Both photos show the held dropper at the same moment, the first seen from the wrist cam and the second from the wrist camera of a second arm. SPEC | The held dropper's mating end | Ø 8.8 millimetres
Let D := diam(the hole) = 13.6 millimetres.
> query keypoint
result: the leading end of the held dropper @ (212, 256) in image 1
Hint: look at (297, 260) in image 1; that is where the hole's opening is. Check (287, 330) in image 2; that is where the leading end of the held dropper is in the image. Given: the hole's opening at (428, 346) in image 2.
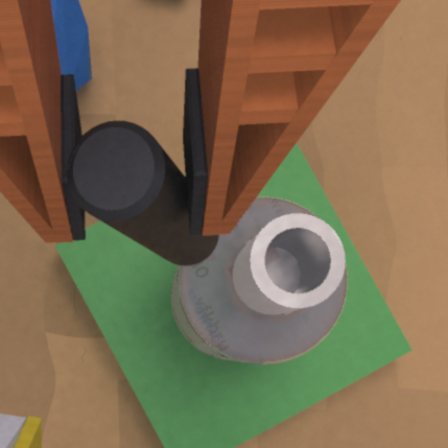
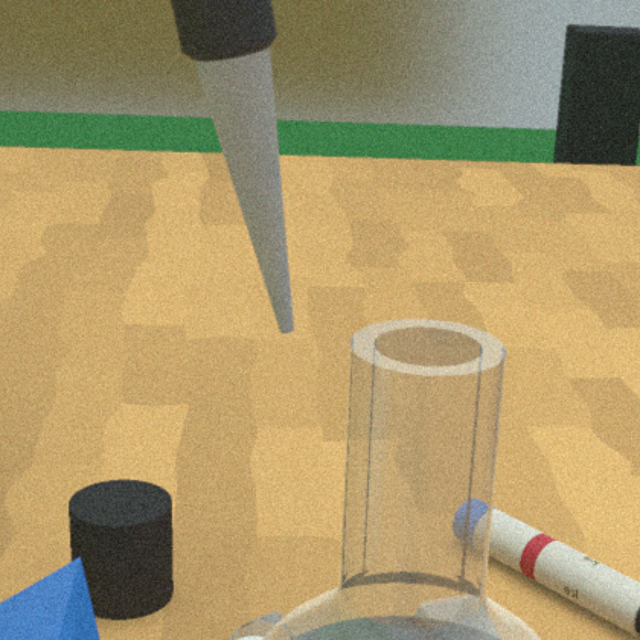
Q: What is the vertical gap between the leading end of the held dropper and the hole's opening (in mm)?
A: 1.4 mm

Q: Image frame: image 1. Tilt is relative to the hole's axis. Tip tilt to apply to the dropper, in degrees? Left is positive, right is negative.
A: +12°

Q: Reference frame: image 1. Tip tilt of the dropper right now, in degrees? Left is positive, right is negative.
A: -12°

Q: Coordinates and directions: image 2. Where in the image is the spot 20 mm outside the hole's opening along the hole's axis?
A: (438, 189)

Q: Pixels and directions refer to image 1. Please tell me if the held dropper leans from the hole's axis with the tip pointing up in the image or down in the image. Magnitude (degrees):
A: 0 degrees

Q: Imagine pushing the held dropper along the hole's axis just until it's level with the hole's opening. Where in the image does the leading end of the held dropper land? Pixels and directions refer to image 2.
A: (286, 341)

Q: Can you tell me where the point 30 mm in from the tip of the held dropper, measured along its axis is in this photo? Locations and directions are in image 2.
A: (238, 88)

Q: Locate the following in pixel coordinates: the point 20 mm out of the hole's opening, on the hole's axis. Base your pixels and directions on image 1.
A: (317, 249)

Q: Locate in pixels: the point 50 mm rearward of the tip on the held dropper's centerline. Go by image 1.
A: (170, 219)

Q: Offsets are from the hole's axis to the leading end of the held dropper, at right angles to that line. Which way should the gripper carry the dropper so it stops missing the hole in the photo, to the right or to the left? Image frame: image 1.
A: It should carry it to the right.

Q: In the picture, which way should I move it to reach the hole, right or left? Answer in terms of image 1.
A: right

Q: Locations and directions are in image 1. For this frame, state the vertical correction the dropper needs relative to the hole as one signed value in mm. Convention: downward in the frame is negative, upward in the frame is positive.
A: -0.8 mm

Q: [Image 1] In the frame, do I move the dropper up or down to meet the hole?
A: down

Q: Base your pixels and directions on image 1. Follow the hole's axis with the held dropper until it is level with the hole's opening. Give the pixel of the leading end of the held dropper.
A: (212, 256)

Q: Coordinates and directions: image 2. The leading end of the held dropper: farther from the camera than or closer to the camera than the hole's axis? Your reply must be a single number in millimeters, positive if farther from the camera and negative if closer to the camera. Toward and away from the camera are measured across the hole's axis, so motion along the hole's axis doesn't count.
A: -0.7

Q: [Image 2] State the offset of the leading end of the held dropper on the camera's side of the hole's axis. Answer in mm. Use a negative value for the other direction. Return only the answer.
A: 0.7

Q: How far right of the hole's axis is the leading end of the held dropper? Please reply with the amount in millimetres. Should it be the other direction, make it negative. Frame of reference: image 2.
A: -17.6

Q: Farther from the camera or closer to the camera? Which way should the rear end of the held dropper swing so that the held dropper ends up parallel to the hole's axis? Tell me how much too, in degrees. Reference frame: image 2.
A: farther, 1 degree
